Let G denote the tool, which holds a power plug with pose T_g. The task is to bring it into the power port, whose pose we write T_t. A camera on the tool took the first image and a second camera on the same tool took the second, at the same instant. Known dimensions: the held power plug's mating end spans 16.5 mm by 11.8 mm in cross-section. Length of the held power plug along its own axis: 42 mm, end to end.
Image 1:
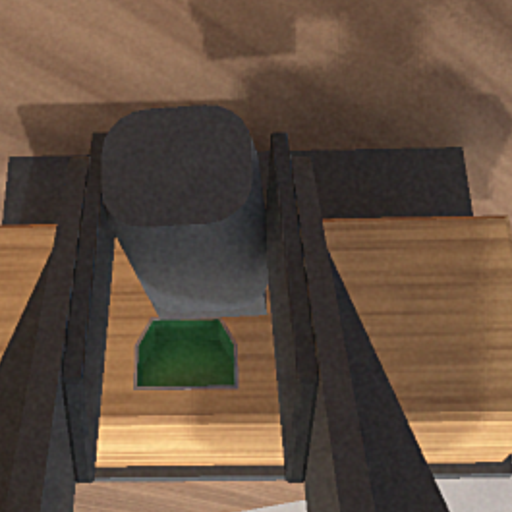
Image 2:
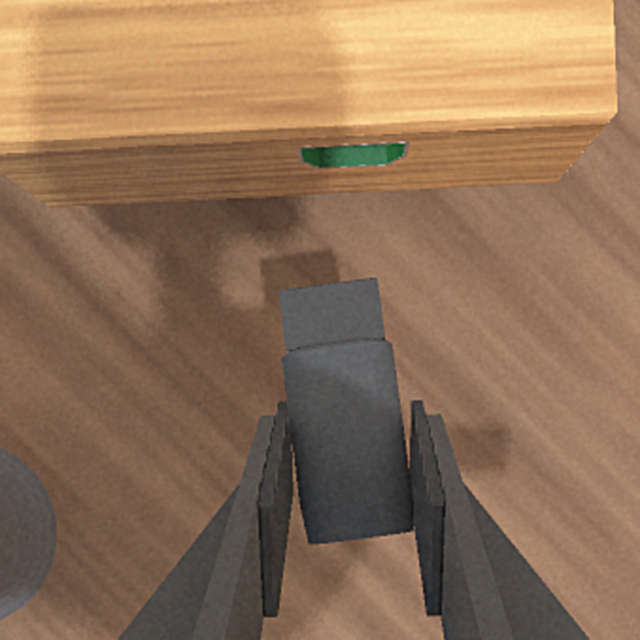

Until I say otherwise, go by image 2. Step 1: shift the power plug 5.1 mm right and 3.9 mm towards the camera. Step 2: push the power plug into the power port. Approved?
No. Tilt the power plug's tail end 5 degrees left and 5 degrees away from the camera, pivoting on its tip. Then make that move, and slide it straight in.
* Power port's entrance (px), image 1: (185, 352)
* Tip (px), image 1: (212, 281)
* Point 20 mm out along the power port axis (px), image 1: (180, 309)
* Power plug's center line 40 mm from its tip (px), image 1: (178, 172)
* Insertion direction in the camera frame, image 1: [0.04, 0.47, 0.88]
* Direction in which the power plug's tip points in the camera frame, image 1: [0.12, 0.39, 0.91]
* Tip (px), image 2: (329, 291)
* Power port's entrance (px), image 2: (353, 156)
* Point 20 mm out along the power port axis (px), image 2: (358, 276)
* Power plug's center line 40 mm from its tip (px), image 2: (359, 523)
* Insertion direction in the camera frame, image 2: [-0.04, -1.00, -0.01]
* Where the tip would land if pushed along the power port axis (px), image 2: (323, 163)
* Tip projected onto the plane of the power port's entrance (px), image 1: (214, 331)
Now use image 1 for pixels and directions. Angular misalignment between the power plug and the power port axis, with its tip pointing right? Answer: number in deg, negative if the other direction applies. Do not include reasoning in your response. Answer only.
5
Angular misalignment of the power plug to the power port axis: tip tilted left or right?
Right
